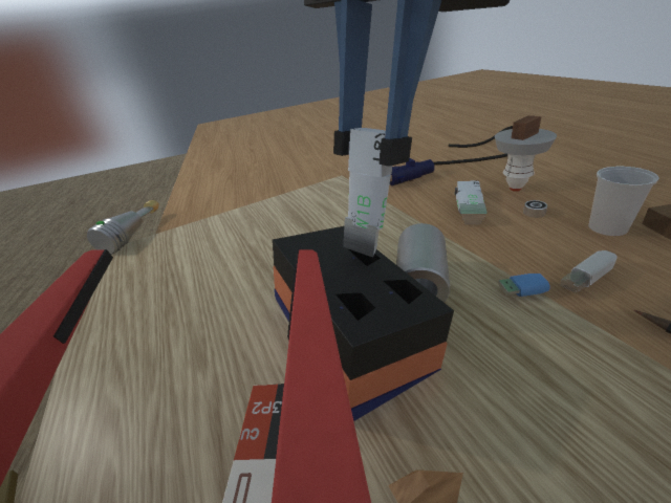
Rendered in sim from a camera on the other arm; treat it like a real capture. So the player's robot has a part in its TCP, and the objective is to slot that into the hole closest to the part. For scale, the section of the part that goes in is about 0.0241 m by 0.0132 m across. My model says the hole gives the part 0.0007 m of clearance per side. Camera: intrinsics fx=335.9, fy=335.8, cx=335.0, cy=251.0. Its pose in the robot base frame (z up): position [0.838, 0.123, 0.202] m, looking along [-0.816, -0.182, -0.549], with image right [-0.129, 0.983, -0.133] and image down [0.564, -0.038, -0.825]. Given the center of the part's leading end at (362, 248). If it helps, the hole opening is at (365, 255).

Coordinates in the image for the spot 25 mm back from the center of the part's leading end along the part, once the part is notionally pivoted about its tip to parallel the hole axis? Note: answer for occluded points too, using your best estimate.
(365, 215)

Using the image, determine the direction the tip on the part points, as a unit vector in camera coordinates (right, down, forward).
[-0.04, 0.89, 0.45]

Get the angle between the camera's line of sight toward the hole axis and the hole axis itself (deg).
61

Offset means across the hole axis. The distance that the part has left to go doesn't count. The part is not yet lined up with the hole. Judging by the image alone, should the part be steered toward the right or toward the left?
Toward the right

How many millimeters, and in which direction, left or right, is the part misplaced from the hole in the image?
2.4 mm, left

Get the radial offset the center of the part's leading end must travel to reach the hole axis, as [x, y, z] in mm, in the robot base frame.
[-1.7, 2.3, -0.5]

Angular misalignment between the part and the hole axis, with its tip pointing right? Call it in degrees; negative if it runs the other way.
-1

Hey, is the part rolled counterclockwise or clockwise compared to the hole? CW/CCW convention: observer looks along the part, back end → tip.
Counterclockwise

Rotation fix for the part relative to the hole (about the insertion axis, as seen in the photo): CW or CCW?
CW

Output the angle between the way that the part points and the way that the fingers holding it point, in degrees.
0

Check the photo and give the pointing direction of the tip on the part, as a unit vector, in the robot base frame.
[0.14, -0.16, -0.98]

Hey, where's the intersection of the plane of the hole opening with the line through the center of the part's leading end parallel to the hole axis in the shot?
(362, 256)

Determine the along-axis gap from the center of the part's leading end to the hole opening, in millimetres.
5.8

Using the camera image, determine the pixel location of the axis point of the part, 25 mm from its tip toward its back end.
(365, 214)
